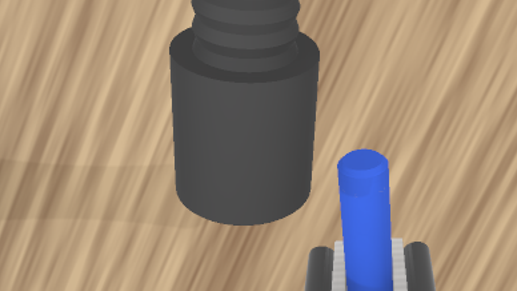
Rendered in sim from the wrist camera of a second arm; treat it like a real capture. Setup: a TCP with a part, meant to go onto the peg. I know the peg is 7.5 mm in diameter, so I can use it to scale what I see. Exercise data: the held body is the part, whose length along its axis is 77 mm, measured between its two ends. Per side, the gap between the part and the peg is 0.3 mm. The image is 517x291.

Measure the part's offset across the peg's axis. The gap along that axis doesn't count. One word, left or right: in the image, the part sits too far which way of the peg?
left
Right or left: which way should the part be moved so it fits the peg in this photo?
right
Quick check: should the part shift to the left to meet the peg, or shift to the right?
It should shift to the right.
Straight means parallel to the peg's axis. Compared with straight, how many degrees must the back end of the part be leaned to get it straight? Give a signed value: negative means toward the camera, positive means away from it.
+2°
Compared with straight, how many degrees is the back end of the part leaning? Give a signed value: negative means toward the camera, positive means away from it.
-2°
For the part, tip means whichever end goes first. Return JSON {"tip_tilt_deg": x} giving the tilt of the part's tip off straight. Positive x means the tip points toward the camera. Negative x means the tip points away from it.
{"tip_tilt_deg": -2}
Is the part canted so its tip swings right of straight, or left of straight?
Left
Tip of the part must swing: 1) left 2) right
2
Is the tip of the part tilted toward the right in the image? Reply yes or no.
no
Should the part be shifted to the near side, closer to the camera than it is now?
No
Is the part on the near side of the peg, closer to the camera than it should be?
Yes
